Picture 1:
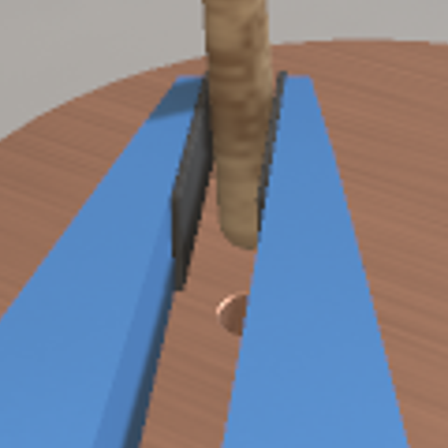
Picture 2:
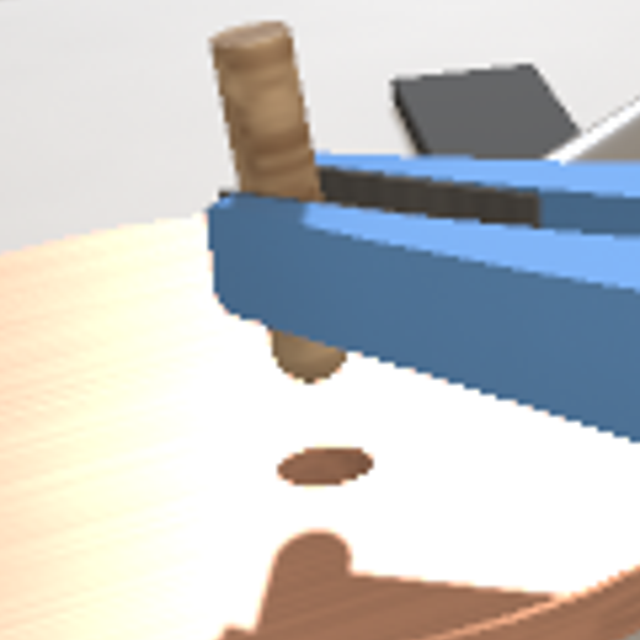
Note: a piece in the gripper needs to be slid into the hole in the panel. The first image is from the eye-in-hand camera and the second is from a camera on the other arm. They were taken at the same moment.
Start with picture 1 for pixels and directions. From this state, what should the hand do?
Swing the piece's back end 2.3° right and 4.5° to the near side, pivoting on its bottom. Then slide it straight in.
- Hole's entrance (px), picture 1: [256, 312]
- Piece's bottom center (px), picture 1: [252, 245]
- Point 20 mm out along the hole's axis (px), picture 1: [252, 152]
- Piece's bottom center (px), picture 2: [317, 379]
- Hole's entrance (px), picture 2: [325, 465]
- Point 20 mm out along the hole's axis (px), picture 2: [305, 259]
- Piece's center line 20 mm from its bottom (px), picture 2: [275, 168]
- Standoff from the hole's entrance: 8.7 mm
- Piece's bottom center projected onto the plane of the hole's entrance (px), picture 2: [325, 467]
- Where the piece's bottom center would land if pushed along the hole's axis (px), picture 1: [253, 313]
